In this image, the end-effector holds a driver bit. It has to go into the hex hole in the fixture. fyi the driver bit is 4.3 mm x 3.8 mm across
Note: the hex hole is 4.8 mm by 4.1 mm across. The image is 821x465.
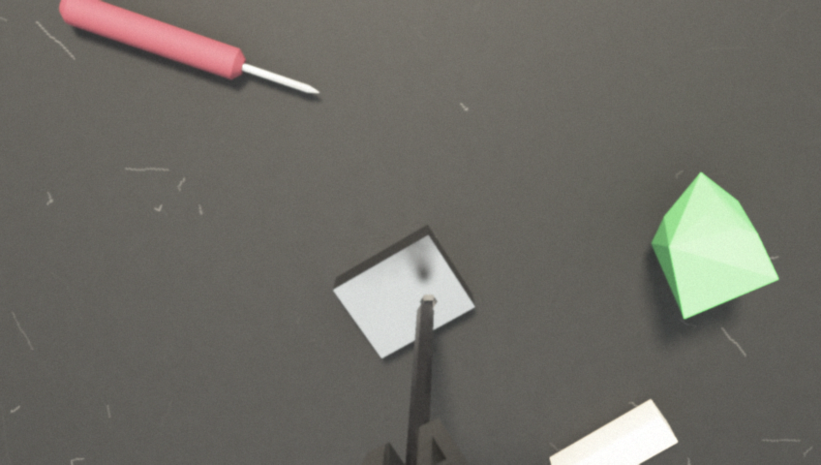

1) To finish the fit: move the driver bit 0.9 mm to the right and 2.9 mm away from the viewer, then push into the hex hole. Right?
Not yet. Swing the driver bit's tail end 3° to the right and 6° toward the viewer, pivoting on its tip. Then make that move, and slide it straight in.
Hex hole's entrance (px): x=428, y=301
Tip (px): x=425, y=309
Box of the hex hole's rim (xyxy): [420, 294, 437, 308]
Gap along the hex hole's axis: 10.7 mm
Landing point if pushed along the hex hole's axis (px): x=424, y=292
